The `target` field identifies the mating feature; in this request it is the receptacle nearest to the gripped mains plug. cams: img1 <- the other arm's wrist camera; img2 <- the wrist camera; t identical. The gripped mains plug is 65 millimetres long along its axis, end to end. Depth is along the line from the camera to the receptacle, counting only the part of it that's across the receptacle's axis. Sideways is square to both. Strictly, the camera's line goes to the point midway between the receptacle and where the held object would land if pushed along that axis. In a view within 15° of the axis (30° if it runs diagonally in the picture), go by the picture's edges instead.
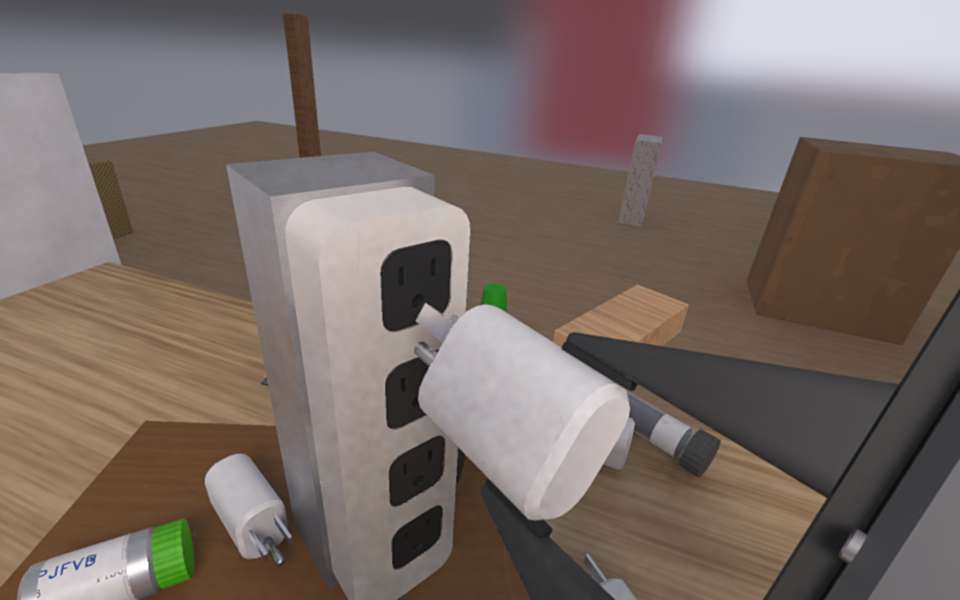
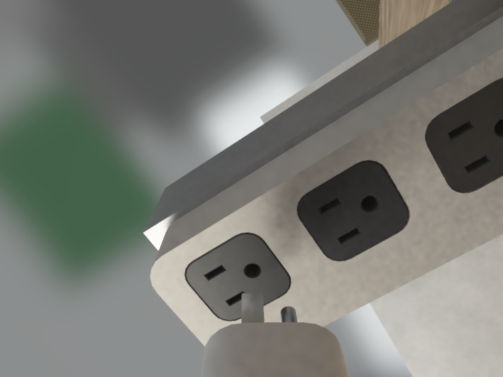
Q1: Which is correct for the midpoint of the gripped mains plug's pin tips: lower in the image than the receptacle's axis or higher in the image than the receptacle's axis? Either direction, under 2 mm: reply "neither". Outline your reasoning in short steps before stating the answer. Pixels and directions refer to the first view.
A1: Tip at [428, 331], receptacle at [418, 286]
Gap along the axis ≈ 15.6 mm
Pushed straight in, it lands at [401, 311]
Its miss has a component of 29.6 px toward the bottom of the picture
Scale that way ≈ 2.95 px/mm
Offset = 29.6 / 2.95 = 10.0 mm
So: lower
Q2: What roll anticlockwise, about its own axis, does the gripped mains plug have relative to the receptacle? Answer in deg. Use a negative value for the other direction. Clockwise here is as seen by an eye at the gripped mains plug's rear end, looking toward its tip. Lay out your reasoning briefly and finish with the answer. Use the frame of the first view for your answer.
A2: Across its tip, its midline runs from [415, 353] to [440, 308]
Matched to the receptacle, that would run from [427, 352] to [428, 308]
So it's rolled about 34° clockwise
So: -34
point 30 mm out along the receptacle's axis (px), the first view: [474, 324]
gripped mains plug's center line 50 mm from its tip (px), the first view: [540, 422]
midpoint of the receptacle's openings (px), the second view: [238, 278]
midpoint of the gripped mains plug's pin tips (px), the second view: [268, 311]
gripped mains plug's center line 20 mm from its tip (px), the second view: [272, 360]
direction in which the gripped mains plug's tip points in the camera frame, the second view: [-0.01, -0.39, 0.92]
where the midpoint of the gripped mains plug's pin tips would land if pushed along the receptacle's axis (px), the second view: [267, 282]
